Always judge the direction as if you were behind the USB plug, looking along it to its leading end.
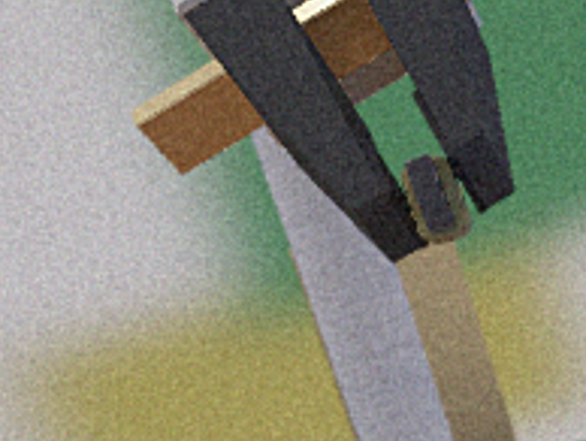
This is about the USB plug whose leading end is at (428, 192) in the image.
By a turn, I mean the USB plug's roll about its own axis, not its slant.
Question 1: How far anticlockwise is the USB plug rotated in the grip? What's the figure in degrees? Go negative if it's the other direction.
10.7

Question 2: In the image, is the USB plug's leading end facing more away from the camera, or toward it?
Toward
